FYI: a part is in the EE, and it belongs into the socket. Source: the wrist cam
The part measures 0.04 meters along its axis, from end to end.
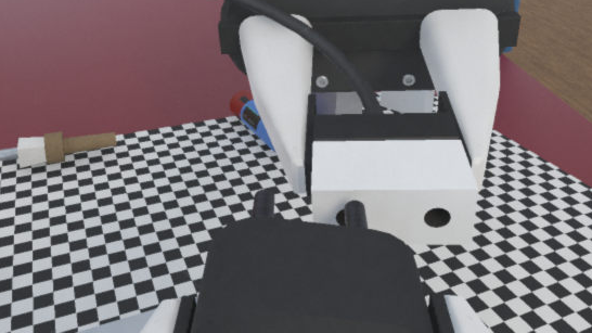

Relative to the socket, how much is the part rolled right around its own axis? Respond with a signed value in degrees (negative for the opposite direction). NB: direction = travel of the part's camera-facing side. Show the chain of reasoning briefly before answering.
Across its leading end, its midline runs from (254, 195) to (364, 208)
Matched to the socket, that would run from (254, 203) to (365, 199)
So it's rolled about 11° right
Answer: 11

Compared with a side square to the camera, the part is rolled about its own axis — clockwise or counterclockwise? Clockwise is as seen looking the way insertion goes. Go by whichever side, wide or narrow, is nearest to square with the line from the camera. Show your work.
Across its leading end, its midline runs from (254, 195) to (364, 208)
Square to the camera, that would run from (254, 202) to (365, 200)
So it's rolled about 10° clockwise
Answer: Clockwise

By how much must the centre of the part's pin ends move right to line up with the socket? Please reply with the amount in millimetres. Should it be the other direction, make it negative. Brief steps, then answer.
Leading end at (309, 201), socket at (392, 217)
Gap along the axis ≈ 2.5 mm
Pushed straight in, it lands at (309, 193)
Its miss has a component of 81.4 px left
Scale that way ≈ 4.66 px/mm
Offset = 81.4 / 4.66 = 17.5 mm
Answer: 17.5

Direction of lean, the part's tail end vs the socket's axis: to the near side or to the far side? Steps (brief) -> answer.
If it were straight, the part would be seen about 42° from end-on
It's seen about 39° from end-on
Its tail end leans 42 - 39 = 3° to the near side, so its leading end points to the far side
Answer: Near side

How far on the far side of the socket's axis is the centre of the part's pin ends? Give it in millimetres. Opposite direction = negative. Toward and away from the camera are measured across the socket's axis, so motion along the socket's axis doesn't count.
-7.6

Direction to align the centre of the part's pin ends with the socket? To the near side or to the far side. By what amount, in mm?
Far side, 7.6 mm

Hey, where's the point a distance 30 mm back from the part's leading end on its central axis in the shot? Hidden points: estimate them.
(312, 323)

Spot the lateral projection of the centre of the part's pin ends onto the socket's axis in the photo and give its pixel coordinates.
(394, 226)
